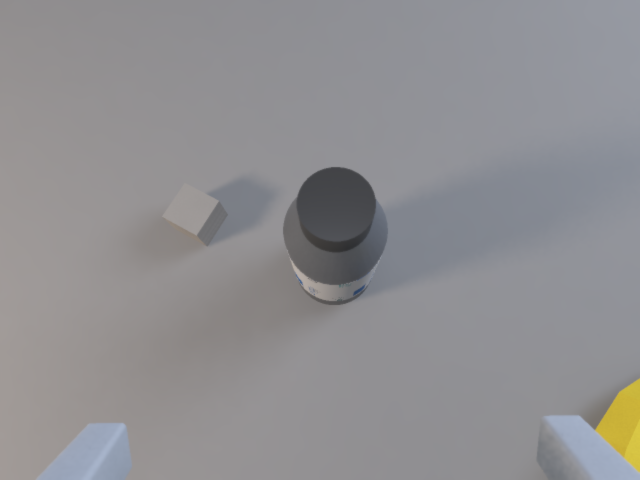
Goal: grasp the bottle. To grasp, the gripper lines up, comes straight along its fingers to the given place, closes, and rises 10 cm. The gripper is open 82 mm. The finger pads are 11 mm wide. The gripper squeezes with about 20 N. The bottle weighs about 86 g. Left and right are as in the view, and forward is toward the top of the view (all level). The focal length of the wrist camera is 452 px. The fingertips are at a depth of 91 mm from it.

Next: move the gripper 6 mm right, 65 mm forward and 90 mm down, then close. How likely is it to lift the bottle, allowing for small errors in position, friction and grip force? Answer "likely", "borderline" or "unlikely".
likely

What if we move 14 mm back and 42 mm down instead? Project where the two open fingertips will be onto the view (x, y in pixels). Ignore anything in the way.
[186, 478] and [479, 474]

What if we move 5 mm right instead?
[152, 446] and [561, 440]

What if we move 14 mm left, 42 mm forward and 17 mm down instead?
[125, 262] and [434, 255]
